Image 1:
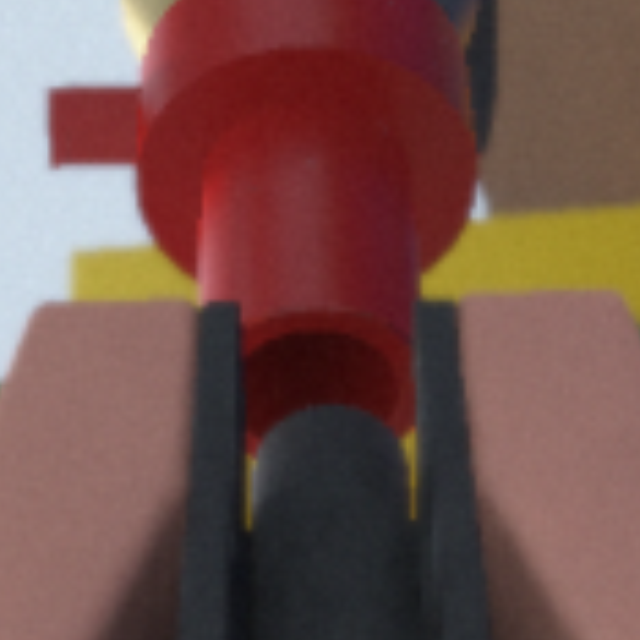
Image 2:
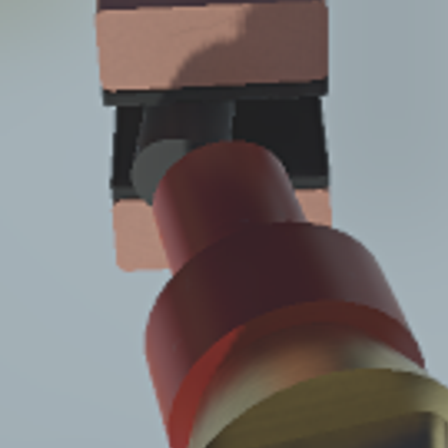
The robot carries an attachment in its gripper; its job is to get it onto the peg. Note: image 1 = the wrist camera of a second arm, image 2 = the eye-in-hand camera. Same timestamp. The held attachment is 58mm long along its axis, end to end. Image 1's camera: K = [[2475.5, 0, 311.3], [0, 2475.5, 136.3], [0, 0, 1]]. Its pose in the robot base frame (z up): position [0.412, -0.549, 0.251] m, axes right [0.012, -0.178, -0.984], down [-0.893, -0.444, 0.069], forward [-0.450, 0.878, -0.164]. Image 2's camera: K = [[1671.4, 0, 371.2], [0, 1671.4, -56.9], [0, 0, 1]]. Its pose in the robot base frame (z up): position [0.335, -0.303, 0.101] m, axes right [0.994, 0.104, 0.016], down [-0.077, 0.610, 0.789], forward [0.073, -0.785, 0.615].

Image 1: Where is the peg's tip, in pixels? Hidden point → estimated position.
[331, 476]

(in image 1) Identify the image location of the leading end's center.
[314, 392]

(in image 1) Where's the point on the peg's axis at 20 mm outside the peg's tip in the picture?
[328, 333]

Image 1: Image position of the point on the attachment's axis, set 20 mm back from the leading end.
[307, 185]

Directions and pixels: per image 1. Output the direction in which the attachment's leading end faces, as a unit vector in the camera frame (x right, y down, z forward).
[0.02, 0.62, -0.79]

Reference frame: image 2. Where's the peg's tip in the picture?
[177, 177]

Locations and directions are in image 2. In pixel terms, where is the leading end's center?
[220, 197]

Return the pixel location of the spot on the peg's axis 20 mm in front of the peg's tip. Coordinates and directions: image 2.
[155, 304]

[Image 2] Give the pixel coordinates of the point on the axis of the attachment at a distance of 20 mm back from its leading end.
[268, 323]

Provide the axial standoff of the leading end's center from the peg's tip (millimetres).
2.2

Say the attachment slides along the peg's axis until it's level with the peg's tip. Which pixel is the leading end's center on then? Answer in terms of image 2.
[222, 184]

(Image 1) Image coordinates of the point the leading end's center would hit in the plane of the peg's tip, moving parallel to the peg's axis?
[314, 409]

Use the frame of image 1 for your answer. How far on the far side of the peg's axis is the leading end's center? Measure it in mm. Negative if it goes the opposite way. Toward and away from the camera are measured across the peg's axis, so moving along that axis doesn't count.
-4.6

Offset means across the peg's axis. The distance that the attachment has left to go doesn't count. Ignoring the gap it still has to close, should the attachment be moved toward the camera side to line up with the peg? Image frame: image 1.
No

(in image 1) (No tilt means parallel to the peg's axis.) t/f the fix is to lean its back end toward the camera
false

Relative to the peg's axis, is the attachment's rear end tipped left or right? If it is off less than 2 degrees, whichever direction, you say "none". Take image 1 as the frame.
none

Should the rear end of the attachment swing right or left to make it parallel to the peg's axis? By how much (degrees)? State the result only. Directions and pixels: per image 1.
1 degree right
